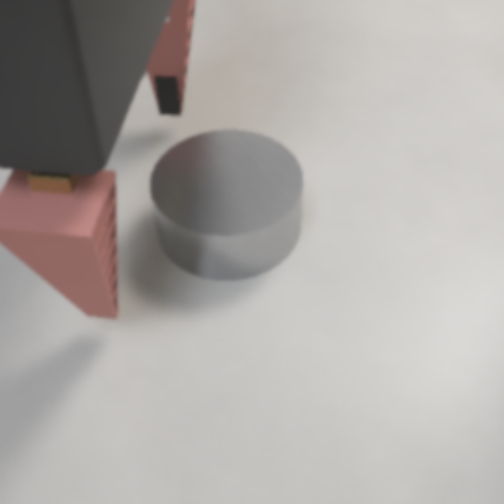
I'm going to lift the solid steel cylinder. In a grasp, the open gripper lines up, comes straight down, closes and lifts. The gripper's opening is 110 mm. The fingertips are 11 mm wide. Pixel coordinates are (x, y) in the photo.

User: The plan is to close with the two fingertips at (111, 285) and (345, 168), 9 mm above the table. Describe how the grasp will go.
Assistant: It's held firmly, and lifts cleanly.
